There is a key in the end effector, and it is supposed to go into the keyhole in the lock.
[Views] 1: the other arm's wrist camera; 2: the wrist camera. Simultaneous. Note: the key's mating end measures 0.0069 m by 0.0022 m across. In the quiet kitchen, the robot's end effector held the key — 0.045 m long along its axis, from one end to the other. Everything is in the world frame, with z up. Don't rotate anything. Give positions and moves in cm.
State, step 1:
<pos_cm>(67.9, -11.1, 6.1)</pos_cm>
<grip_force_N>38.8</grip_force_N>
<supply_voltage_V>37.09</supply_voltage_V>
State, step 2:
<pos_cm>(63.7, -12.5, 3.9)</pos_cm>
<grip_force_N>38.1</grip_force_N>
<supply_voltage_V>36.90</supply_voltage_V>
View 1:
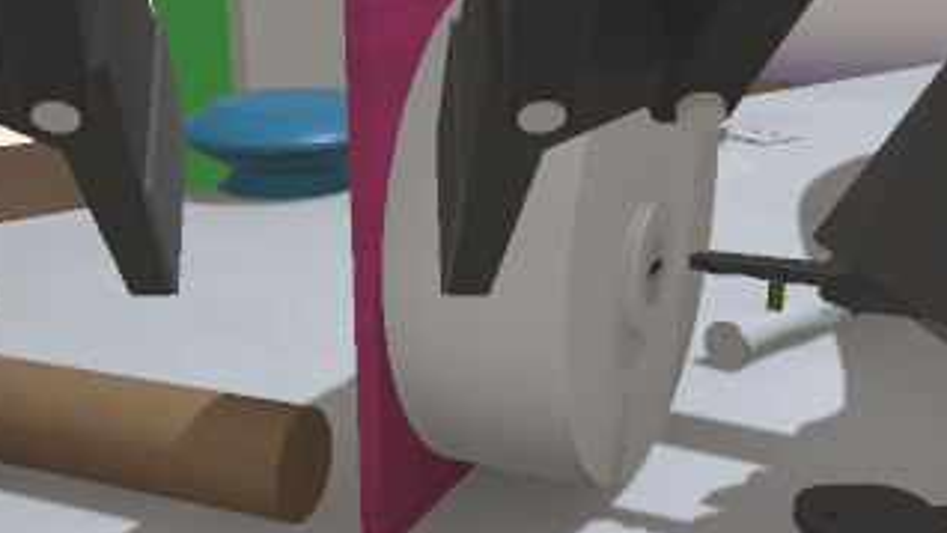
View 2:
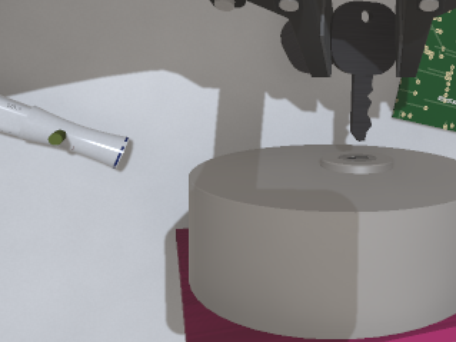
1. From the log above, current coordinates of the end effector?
(63.7, -12.5, 3.9)
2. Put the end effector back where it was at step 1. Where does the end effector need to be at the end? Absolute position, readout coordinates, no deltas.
(67.9, -11.1, 6.1)
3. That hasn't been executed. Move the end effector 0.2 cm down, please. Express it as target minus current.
(0.0, 0.0, -0.2)
